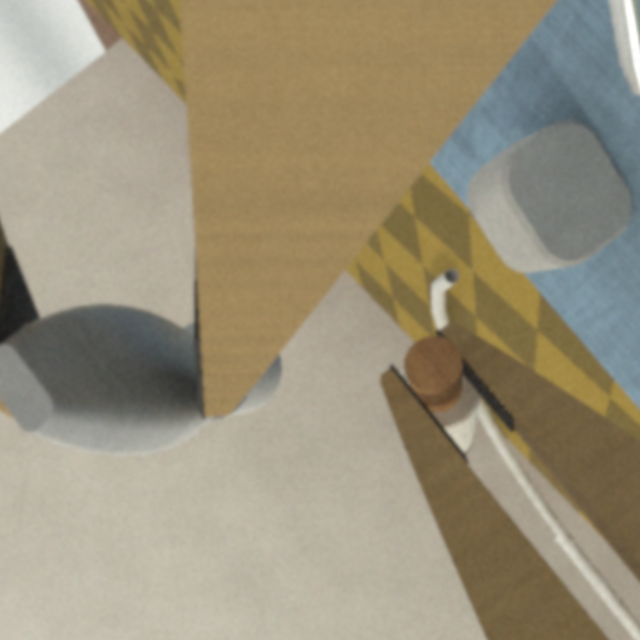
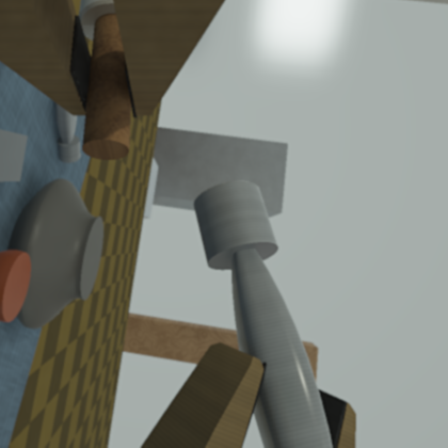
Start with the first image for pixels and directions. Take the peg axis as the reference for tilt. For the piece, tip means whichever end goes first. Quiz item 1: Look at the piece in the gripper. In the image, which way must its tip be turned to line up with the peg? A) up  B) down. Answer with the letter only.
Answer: B
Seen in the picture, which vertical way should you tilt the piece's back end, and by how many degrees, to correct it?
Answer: Up, 11°
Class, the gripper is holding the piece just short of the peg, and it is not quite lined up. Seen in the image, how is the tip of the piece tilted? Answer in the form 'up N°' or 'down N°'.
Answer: up 11°
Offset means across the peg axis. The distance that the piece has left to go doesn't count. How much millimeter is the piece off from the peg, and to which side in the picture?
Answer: 29.6 mm to the left
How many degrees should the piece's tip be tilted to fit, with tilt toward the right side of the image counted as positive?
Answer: -5°
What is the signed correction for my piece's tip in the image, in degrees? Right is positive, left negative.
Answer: -5°
